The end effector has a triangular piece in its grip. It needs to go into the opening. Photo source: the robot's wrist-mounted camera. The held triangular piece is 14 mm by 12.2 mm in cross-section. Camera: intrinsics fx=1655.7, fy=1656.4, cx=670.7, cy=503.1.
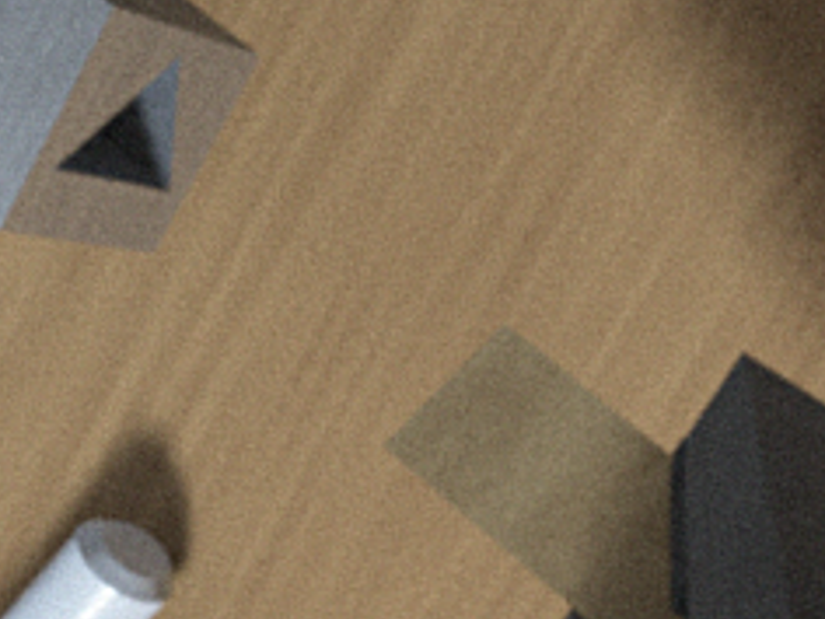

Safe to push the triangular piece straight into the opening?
Yes. It's lined up and straight, so guide it straight in.

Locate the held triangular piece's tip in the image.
x=453, y=404

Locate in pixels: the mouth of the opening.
x=135, y=140

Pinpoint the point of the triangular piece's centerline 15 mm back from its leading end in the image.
x=587, y=514

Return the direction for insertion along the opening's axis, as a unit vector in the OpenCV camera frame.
[-0.74, -0.60, 0.29]

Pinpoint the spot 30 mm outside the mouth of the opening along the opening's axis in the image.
x=368, y=332

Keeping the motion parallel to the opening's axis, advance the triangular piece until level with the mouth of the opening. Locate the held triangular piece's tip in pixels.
x=135, y=141

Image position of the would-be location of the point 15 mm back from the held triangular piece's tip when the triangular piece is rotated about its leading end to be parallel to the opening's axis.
x=587, y=514
